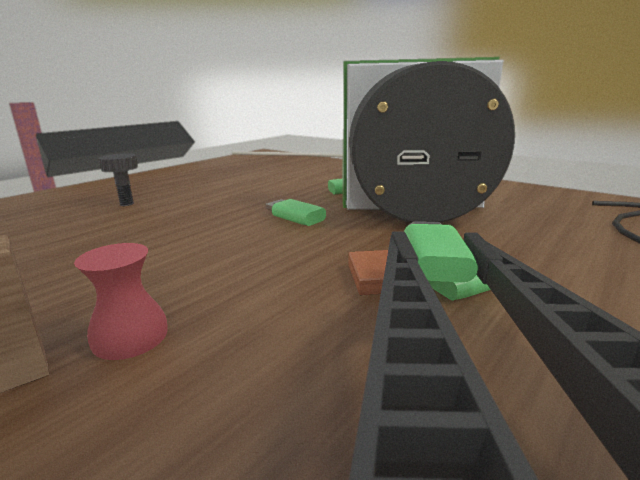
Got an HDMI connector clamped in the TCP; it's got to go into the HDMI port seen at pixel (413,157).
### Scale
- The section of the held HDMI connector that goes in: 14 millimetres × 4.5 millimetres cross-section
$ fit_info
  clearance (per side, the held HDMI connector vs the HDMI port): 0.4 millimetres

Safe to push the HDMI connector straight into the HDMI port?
Not yet. Swing the HDMI connector's tail end 5° right, pivoting on its tip. Move the HDMI connector 7.6 mm right and 14.8 mm up in the image. Then push it straight in.

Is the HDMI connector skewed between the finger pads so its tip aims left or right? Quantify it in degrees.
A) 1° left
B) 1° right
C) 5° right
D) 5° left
C
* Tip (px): (426, 227)
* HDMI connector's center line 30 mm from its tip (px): (440, 257)
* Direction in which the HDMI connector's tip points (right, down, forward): [0.10, -0.34, 0.93]
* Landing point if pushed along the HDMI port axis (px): (397, 184)
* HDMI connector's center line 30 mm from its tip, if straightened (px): (447, 259)
